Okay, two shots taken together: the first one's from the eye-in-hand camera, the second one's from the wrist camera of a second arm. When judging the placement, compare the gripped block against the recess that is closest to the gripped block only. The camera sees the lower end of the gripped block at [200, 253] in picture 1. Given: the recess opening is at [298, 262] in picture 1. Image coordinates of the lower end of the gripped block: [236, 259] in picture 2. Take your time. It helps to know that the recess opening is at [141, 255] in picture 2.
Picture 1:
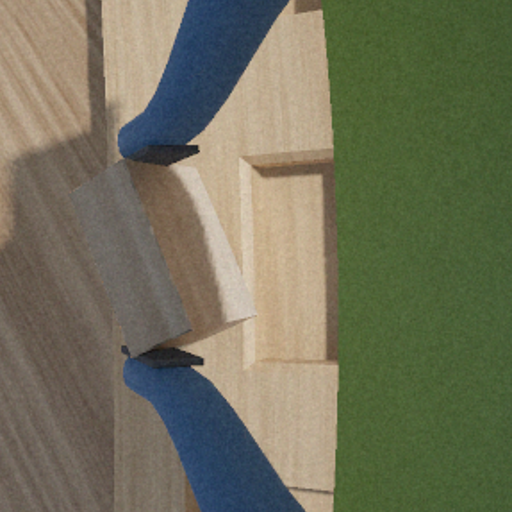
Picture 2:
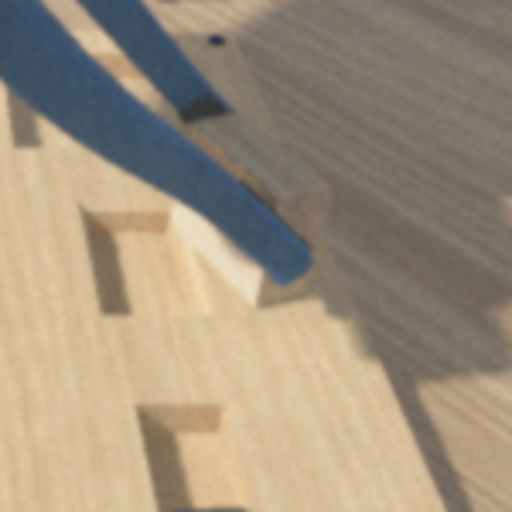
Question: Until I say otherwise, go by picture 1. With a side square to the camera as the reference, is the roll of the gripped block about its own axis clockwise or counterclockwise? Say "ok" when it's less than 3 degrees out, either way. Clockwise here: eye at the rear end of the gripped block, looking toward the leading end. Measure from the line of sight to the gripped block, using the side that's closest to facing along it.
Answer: counterclockwise
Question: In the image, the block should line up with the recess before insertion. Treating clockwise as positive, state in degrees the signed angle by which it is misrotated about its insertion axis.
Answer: -23°
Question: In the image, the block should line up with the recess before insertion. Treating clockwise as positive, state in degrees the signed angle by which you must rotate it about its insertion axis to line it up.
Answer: +23°
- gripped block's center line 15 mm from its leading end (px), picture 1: [160, 256]
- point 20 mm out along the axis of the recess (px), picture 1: [252, 265]
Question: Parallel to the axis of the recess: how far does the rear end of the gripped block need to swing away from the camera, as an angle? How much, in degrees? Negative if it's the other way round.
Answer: 0
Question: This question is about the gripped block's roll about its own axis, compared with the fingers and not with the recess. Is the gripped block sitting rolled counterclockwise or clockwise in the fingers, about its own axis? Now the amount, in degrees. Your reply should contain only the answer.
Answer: 23 degrees counterclockwise
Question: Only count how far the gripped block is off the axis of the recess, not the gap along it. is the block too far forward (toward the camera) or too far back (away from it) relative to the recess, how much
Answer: too far back, 19.3 mm
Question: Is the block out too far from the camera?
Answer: Yes
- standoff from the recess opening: 0.0005 m
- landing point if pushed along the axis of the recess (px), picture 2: [236, 261]
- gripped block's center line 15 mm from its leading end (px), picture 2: [248, 198]
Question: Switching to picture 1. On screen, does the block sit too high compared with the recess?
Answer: Yes
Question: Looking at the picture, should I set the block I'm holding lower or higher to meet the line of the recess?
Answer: lower
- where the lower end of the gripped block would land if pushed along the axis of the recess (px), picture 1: [202, 253]
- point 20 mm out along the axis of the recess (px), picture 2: [154, 172]
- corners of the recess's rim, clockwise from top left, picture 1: [246, 164], [344, 156], [348, 367], [251, 362]
